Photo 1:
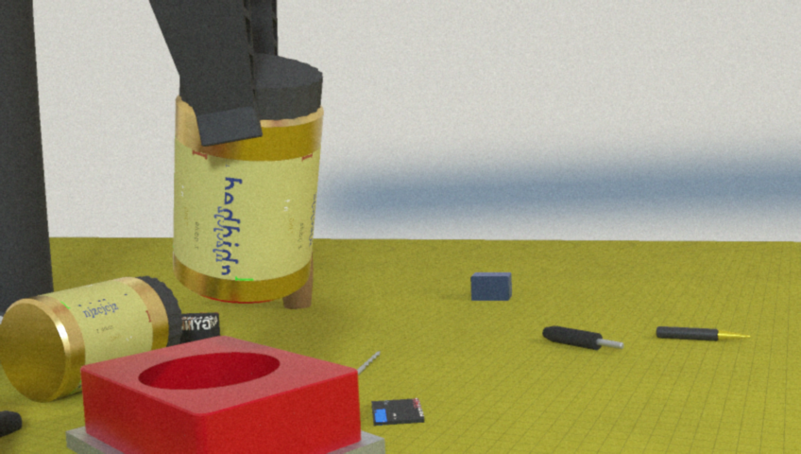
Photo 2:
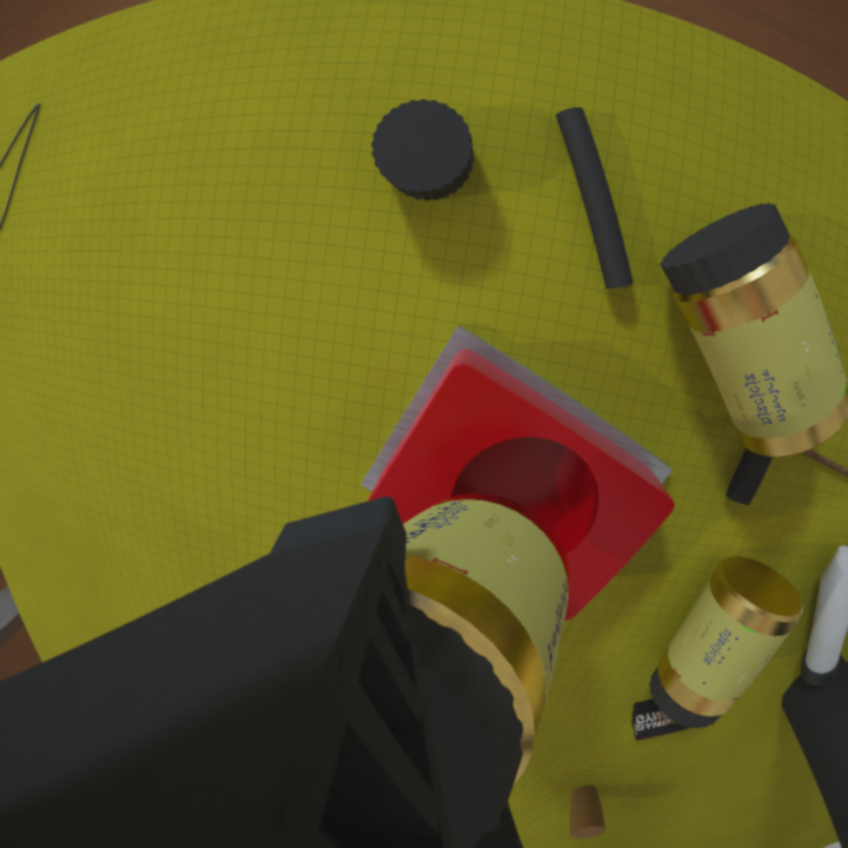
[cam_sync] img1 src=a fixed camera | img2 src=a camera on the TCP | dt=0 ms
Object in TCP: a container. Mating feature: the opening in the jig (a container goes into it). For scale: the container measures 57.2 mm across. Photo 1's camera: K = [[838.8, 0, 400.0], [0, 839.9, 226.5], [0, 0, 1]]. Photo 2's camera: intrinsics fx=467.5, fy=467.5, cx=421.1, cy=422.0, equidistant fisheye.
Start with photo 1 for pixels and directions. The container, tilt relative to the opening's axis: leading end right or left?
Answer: left
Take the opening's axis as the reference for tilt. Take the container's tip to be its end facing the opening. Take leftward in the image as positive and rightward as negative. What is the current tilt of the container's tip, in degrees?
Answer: 5°
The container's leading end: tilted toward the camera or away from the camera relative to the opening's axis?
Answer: away
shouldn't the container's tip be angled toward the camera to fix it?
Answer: yes
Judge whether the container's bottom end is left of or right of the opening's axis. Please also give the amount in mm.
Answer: 16.1 mm right
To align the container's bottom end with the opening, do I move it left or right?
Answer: left
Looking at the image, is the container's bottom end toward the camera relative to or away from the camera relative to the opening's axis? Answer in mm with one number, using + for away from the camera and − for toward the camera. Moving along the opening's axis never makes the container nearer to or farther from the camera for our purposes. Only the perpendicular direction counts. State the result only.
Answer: -4.7
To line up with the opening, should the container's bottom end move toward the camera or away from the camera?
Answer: away
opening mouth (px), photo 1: [210, 369]
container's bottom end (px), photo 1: [242, 272]
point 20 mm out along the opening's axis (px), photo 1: [207, 323]
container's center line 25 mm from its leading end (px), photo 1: [245, 218]
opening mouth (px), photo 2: [525, 507]
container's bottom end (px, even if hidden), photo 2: [482, 577]
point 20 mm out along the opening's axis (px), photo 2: [529, 534]
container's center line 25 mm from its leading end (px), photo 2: [459, 610]
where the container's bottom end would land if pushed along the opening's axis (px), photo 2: [483, 513]
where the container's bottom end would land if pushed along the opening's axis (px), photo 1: [248, 368]
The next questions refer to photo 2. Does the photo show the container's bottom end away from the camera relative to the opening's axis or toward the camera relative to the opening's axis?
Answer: away
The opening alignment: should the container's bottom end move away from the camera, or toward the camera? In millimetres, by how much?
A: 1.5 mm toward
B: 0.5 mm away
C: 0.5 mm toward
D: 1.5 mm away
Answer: A
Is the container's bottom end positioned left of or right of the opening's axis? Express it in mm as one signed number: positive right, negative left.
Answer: -16.7
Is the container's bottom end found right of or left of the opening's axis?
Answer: left
